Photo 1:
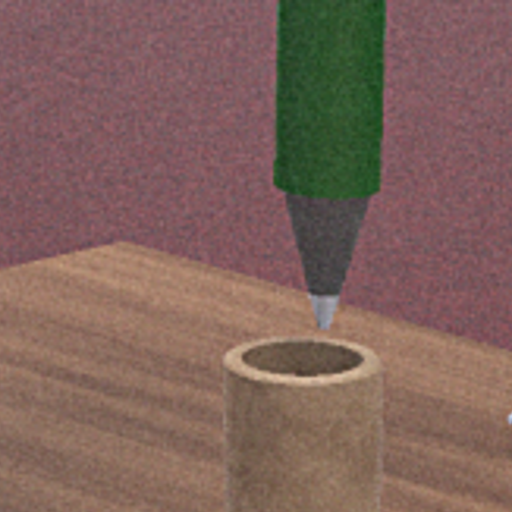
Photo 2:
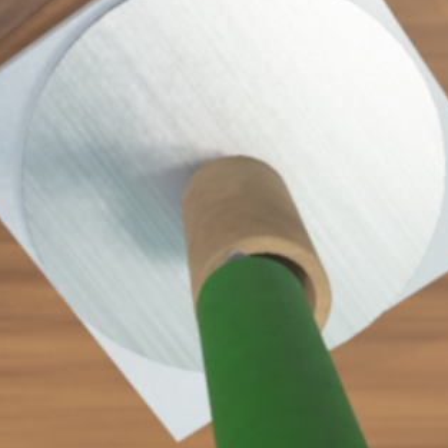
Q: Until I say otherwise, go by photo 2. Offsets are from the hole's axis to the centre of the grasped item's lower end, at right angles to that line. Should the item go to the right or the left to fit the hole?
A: It should go to the right.
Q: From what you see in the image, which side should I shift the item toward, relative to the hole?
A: The right
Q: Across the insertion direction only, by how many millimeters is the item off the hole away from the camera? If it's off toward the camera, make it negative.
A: -9 mm
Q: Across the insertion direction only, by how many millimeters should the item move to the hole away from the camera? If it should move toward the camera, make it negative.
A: +9 mm
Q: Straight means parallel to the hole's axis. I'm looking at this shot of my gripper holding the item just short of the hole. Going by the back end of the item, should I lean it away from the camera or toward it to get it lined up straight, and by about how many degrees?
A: Away from the camera, 2°
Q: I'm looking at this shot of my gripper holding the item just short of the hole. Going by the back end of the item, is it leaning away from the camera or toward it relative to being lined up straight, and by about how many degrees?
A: Toward the camera, 2°
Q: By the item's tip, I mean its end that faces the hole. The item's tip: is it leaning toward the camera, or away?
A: away
